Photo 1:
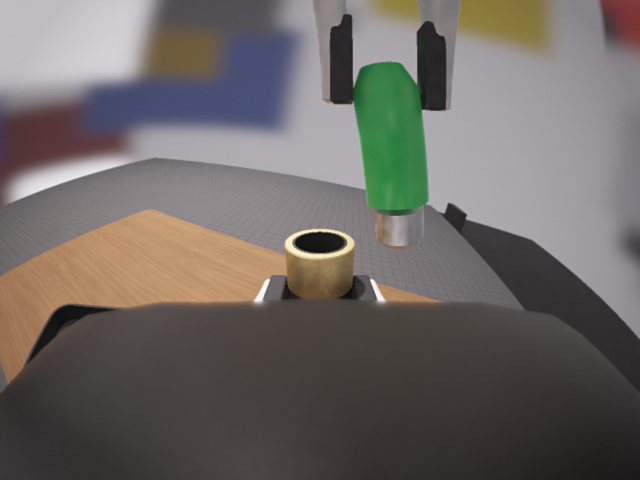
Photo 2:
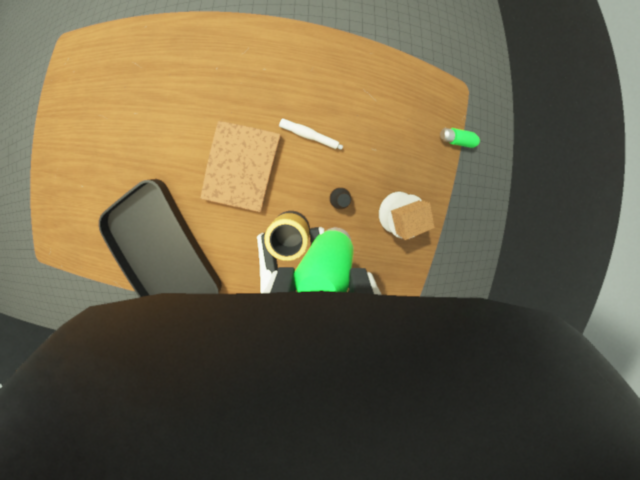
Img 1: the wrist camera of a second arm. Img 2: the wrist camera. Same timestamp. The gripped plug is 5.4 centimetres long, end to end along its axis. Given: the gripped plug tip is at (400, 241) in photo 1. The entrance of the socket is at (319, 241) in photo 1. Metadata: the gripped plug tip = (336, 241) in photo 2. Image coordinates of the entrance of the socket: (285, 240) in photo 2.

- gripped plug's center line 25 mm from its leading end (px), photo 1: (395, 164)
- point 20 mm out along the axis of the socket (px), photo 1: (319, 180)
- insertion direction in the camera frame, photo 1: [0.00, 0.91, 0.41]
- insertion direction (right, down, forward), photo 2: [0.01, -0.30, 0.95]
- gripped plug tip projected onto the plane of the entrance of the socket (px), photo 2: (336, 240)
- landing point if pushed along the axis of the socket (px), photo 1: (399, 244)

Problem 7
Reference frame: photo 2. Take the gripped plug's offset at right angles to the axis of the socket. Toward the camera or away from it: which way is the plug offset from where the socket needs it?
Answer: Toward

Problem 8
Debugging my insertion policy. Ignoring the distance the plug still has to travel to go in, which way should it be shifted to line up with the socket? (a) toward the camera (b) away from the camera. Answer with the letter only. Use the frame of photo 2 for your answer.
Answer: b

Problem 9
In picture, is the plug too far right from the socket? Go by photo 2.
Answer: Yes

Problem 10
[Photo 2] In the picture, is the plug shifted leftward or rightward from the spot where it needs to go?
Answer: It's shifted rightward.

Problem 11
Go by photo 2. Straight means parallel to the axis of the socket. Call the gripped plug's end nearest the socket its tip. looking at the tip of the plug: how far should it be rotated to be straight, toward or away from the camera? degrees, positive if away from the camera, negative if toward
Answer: +2°

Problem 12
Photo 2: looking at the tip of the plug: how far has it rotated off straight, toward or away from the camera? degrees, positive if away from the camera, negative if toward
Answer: -2°
